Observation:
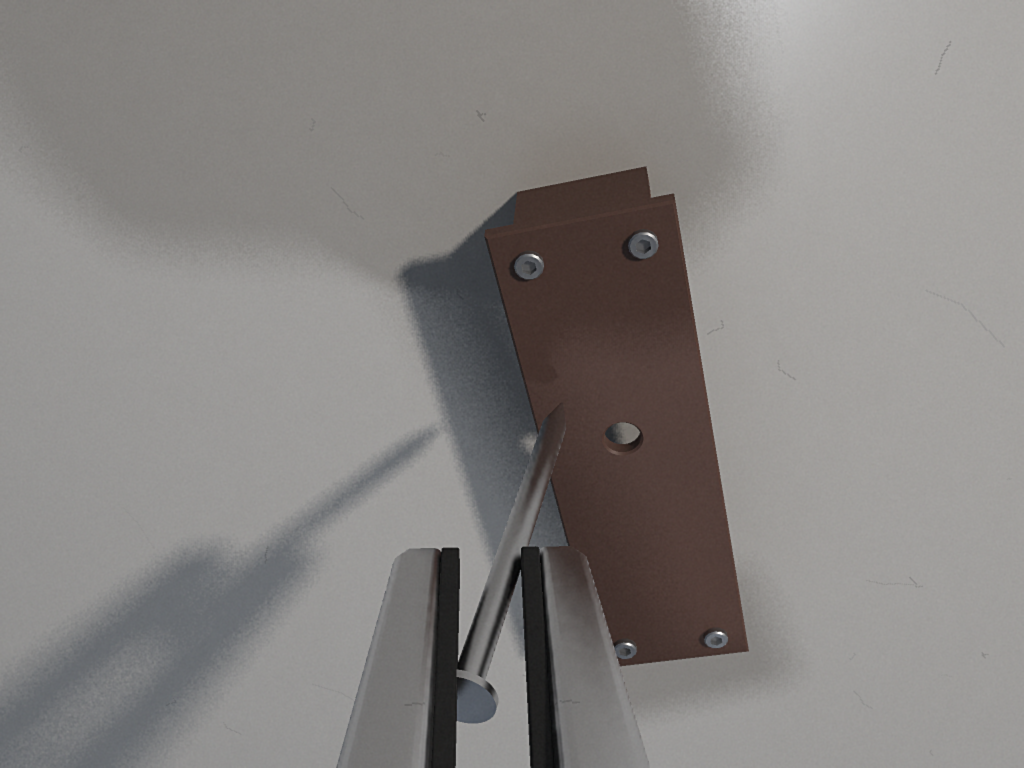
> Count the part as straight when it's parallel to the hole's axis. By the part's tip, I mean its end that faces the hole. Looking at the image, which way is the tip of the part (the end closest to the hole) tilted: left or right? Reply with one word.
right
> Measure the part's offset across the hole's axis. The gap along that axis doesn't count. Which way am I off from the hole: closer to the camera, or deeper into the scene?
Closer to the camera.
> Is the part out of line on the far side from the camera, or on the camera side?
On the camera side, 11 mm.
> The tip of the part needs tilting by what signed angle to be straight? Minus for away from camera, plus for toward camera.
-3°
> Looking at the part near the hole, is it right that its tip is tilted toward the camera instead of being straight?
Yes
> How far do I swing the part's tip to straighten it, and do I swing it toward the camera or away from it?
3°, away from the camera
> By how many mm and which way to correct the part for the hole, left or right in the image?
9 mm right
